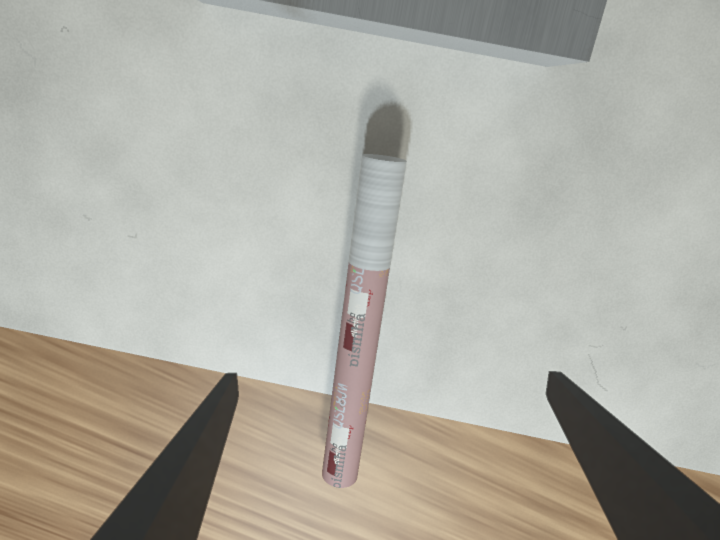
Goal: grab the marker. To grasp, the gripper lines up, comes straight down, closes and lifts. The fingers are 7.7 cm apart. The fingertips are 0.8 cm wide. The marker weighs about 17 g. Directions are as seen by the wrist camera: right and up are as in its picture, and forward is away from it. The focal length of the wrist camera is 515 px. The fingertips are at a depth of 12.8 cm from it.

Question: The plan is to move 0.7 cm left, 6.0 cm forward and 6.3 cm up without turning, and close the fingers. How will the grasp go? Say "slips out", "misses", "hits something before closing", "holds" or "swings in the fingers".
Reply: holds

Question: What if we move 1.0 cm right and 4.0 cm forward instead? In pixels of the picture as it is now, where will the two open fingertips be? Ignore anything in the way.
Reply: (298, 356) and (534, 356)

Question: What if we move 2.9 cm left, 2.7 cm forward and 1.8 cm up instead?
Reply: (164, 303) and (419, 303)

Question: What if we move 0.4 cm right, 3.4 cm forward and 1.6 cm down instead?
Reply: (276, 410) and (520, 409)

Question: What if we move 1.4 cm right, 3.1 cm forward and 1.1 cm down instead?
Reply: (306, 398) and (555, 397)
